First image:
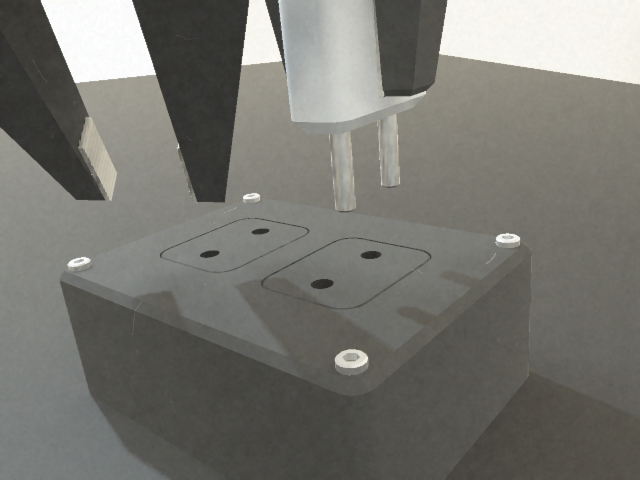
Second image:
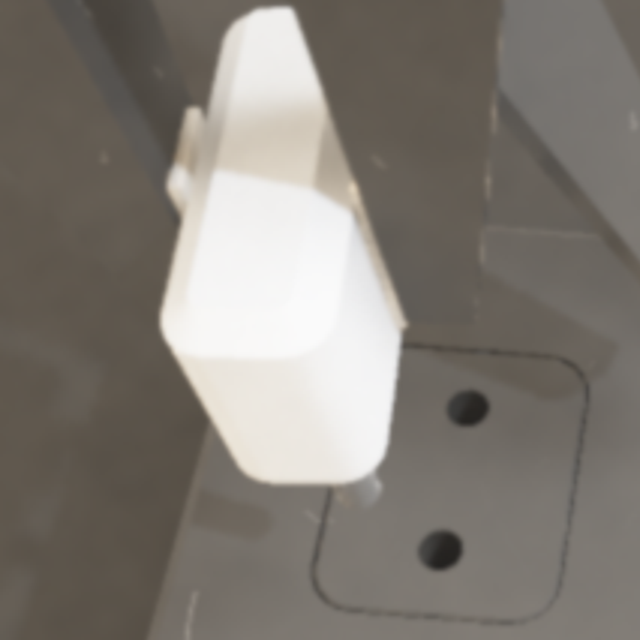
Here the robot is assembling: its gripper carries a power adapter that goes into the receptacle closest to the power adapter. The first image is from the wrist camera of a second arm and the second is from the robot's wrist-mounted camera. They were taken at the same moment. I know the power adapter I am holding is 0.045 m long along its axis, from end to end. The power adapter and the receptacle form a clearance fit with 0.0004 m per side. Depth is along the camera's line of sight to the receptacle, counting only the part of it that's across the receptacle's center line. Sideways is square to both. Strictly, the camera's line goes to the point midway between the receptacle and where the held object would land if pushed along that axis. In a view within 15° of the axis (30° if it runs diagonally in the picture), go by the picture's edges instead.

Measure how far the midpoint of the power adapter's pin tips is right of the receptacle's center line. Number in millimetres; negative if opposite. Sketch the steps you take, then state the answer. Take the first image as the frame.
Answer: Lower end at [369, 197], receptacle at [347, 268]
Gap along the axis ≈ 17.7 mm
Pushed straight in, it lands at [374, 270]
Its miss has a component of 26.4 px right
Scale that way ≈ 4.29 px/mm
Offset = 26.4 / 4.29 = 6.2 mm
So: +6.2

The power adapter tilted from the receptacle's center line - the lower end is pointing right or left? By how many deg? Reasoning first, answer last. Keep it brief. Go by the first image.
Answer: Lower end at [369, 197]
30 mm back along its center line: [360, 56]
If it were straight, that would be at [360, 56]
The difference has a component of 0.0 px left
At about 4.93 px/mm, that's 0.0 / 4.93 = 0.0 mm
Its top leans asin(0.0 / 30) = 0° that way
So: 0°

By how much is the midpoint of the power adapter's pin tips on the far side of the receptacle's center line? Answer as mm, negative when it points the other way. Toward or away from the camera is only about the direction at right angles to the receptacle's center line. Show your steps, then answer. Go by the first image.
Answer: The first image: lower end at [369, 197], receptacle at [347, 268]
The second image: lower end at [371, 414], receptacle at [454, 477]
Let g be the gap along the axis, d the offset away from the first image's camera, and s the offset to the right in the first image
s ≈ 6.1 mm
In the first image it looks 15.3 mm out along the axis: 0.92 g + 0.4 d - 0.01 s = 15.3
In the second image it looks 9.1 mm out along the axis: 0.48 g - 0.86 d - 0.2 s = 9.1
Solving: g = 17.6 mm, d = -2.2 mm
So: -2.2

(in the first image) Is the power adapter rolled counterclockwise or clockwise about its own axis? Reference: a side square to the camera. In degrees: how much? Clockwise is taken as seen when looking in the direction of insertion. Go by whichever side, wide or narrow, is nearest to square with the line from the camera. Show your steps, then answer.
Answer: Across its lower end, its midline runs from [361, 196] to [377, 198]
Square to the camera, that would run from [360, 198] to [378, 196]
So it's rolled about 32° clockwise
So: Clockwise, 32°

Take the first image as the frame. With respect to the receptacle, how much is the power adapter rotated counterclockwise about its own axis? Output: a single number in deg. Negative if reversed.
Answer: +4
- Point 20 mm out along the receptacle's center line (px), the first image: [340, 186]
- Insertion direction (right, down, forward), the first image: [0.09, 0.93, 0.35]
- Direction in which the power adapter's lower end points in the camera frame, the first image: [0.09, 0.93, 0.35]
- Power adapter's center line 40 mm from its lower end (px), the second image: [282, 184]
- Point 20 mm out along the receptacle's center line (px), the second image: [428, 392]
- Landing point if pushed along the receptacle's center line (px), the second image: [399, 488]
